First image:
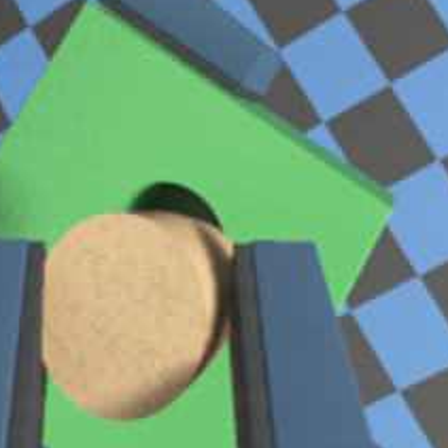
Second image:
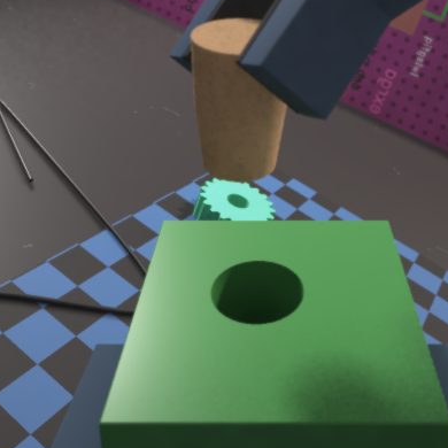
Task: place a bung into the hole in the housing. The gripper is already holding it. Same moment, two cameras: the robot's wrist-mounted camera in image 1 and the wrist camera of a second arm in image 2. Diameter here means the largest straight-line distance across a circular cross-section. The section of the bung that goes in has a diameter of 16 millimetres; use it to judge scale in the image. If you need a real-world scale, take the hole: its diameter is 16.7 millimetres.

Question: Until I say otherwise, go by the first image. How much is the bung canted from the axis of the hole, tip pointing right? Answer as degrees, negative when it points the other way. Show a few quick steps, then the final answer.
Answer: Tip at (188, 282)
20 mm back along its center line: (132, 307)
If it were straight, that would be at (150, 309)
The difference has a component of 17.9 px left
At about 10.2 px/mm, that's 17.9 / 10.2 = 1.8 mm
Its tail end leans asin(1.8 / 20) = 5° that way, so its tip points right
Final answer: 5
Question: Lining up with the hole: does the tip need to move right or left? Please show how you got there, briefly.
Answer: Tip at (188, 282), hole at (163, 250)
Gap along the axis ≈ 22.1 mm
Pushed straight in, it lands at (219, 260)
Its miss has a component of 55.8 px right
Scale that way ≈ 7.54 px/mm
Offset = 55.8 / 7.54 = 7.4 mm
Final answer: Left
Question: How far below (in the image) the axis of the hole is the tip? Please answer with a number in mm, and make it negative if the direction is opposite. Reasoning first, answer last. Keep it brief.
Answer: Tip at (188, 282), hole at (163, 250)
Gap along the axis ≈ 22.1 mm
Pushed straight in, it lands at (219, 260)
Its miss has a component of 8.4 px down in the image
Scale that way ≈ 8.56 px/mm
Offset = 8.4 / 8.56 = 1.0 mm
Final answer: 1.0
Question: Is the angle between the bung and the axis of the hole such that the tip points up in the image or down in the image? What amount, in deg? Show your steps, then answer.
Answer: Tip at (188, 282)
20 mm back along its center line: (132, 307)
If it were straight, that would be at (150, 309)
The difference has a component of 1.6 px up in the image
At about 11.88 px/mm, that's 1.6 / 11.88 = 0.1 mm
Its tail end leans asin(0.1 / 20) = 0° that way
Final answer: 0°
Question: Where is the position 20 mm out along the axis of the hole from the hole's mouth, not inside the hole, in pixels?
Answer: (128, 268)
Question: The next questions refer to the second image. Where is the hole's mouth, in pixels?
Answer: (257, 290)
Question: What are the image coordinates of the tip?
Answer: (239, 161)
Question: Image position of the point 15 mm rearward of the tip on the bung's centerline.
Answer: (241, 86)
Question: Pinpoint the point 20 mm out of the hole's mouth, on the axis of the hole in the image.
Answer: (256, 191)
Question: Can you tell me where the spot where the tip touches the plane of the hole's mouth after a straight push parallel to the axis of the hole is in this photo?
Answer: (241, 266)
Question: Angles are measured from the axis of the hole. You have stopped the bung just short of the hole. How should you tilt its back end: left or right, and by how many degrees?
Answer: Left, 2°
